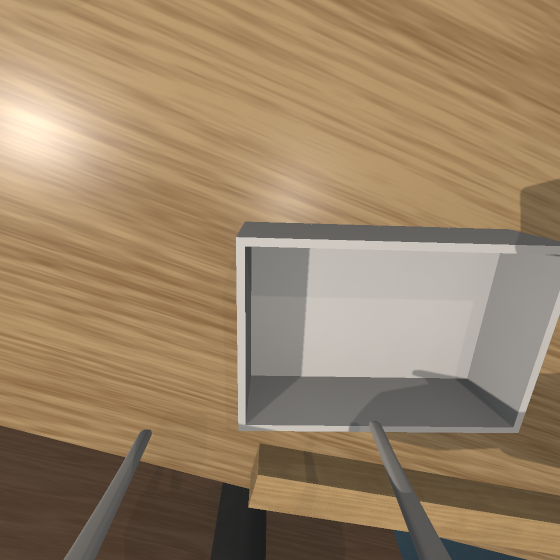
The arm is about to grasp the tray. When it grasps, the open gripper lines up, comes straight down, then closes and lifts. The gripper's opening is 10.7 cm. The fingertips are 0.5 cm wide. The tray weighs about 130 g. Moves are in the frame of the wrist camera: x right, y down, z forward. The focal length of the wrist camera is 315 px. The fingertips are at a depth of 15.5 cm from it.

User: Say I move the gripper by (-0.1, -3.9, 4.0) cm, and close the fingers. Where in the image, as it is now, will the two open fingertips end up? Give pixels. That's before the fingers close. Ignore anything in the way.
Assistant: (177, 337) and (349, 331)

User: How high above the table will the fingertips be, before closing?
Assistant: 1.1 cm

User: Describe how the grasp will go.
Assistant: It's held firmly, and lifts cleanly.

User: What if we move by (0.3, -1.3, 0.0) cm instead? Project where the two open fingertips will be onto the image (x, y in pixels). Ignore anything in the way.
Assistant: (157, 406) and (375, 398)

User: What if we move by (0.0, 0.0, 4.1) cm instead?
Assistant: (178, 400) and (350, 394)

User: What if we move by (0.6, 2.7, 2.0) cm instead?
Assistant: (177, 463) and (370, 455)

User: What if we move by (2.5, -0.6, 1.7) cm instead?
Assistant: (210, 405) and (405, 398)
